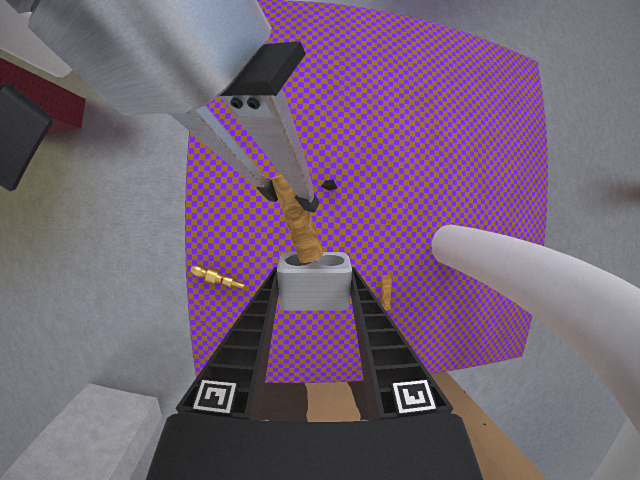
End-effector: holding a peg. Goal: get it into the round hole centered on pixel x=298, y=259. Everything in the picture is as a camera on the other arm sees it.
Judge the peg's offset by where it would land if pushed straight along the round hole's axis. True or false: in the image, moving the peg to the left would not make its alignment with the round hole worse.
True
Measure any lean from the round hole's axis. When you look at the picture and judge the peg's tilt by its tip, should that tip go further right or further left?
The tip should go further left.
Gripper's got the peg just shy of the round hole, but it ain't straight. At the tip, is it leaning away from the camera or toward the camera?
Toward
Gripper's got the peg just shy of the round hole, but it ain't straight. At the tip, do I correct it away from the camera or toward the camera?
Away
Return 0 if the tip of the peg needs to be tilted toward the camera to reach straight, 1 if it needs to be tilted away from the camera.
1
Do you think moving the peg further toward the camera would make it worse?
Yes
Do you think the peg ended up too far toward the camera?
Yes
